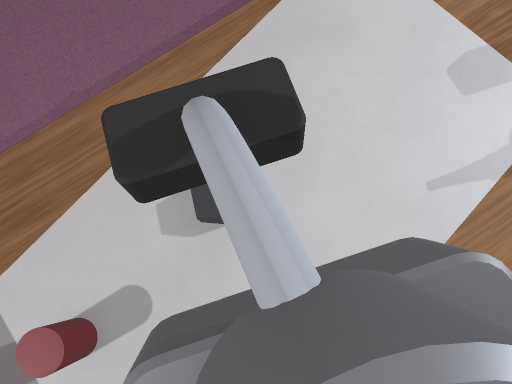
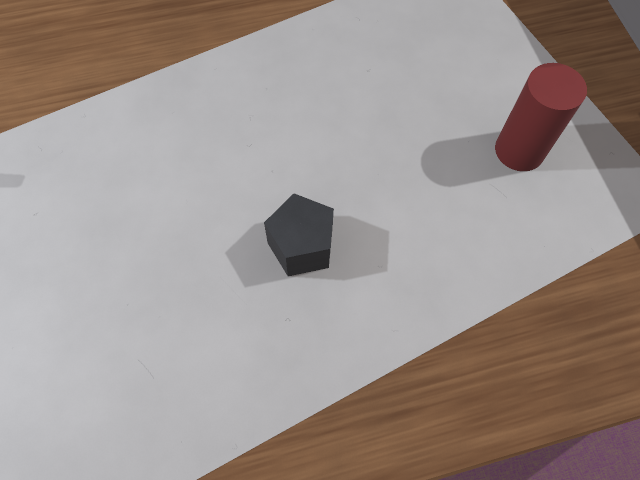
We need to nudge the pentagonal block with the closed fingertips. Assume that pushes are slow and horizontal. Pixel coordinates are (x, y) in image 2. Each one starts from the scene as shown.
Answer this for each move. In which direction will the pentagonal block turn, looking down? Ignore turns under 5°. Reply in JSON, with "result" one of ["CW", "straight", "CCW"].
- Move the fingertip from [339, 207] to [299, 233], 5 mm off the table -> {"result": "CCW"}
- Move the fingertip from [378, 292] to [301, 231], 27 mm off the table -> {"result": "straight"}
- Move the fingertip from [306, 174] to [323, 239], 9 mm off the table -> {"result": "CW"}
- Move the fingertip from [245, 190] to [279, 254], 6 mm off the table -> {"result": "CCW"}
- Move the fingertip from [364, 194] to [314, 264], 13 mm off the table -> {"result": "CW"}
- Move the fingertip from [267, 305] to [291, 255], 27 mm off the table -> {"result": "straight"}
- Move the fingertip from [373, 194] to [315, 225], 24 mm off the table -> {"result": "straight"}
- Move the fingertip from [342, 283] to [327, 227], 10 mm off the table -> {"result": "CCW"}
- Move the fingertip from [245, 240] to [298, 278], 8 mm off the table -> {"result": "CCW"}
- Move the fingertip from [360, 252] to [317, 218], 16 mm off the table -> {"result": "CCW"}
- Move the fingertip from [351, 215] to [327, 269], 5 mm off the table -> {"result": "CW"}
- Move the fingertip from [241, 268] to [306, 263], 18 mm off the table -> {"result": "CCW"}
